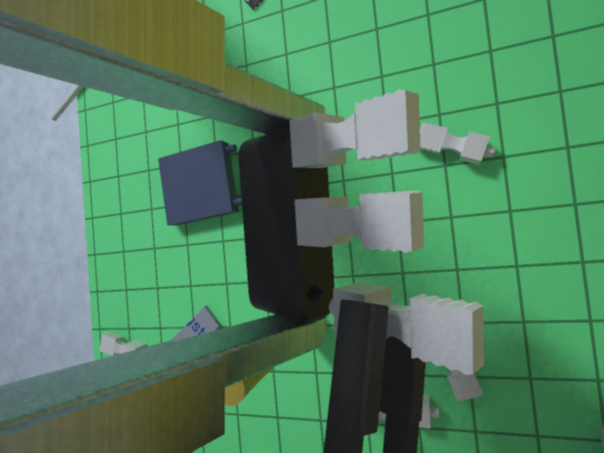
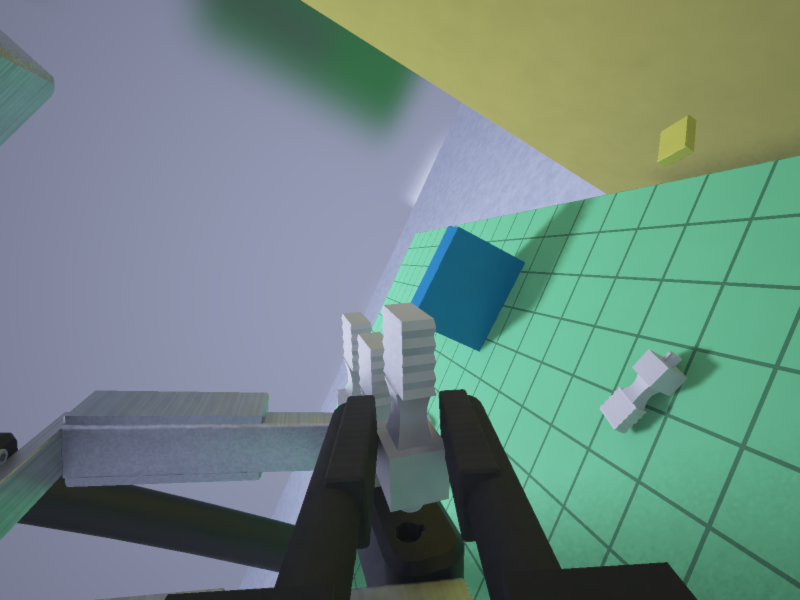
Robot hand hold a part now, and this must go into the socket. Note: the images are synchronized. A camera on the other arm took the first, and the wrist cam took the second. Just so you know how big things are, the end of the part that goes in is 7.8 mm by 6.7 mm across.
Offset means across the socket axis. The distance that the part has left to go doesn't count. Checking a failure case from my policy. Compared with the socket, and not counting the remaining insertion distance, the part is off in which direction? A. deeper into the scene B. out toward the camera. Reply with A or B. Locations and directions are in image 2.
B
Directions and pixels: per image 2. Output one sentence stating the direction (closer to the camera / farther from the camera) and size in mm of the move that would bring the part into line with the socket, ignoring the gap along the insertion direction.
Move it 2.7 mm farther from the camera.
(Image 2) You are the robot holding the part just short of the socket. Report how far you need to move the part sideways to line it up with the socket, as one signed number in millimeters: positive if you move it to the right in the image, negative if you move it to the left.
-0.6 mm
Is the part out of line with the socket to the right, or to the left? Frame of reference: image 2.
right
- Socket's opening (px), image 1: (314, 294)
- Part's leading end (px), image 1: (335, 305)
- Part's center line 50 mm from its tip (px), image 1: (474, 338)
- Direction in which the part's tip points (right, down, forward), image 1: [-0.68, -0.01, 0.73]
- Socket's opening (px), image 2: (408, 531)
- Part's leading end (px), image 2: (410, 503)
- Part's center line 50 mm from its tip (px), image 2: (406, 315)
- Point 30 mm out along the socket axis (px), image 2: (406, 429)
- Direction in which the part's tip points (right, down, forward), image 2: [0.02, 0.98, 0.21]
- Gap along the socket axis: 10.7 mm
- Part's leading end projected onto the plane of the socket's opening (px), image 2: (410, 539)
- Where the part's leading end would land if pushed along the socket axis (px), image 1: (314, 301)
